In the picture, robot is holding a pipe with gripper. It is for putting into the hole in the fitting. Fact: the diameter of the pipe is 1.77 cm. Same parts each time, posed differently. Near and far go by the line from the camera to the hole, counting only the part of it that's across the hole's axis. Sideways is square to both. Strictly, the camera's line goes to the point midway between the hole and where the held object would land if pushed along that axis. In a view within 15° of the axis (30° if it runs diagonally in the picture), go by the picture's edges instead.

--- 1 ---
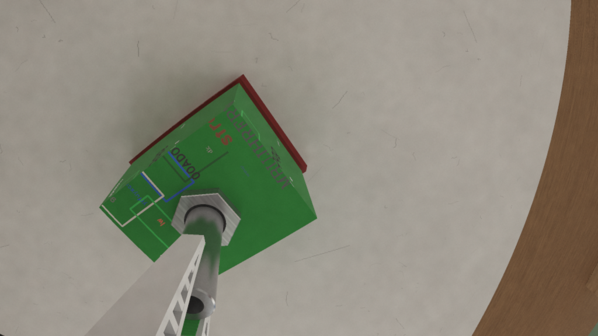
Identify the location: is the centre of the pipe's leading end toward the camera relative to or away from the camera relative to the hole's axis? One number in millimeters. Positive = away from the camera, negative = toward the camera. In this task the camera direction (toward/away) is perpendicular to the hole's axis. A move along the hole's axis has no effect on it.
0

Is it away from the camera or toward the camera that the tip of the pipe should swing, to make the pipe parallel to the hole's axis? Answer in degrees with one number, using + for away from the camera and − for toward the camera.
0
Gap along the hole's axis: 0 mm

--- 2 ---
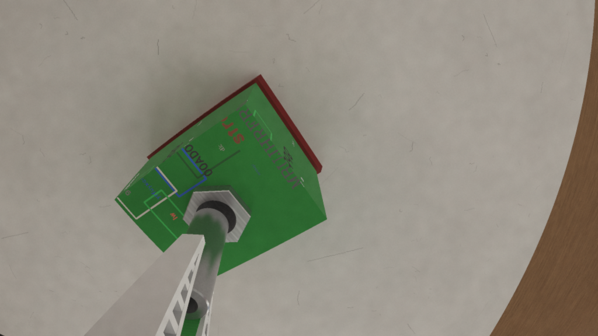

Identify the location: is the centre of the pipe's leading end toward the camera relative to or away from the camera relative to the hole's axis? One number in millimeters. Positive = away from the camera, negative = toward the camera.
1

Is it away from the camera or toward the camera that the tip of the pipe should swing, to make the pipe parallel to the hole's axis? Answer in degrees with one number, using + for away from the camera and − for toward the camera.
-1
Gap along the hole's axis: 5 mm
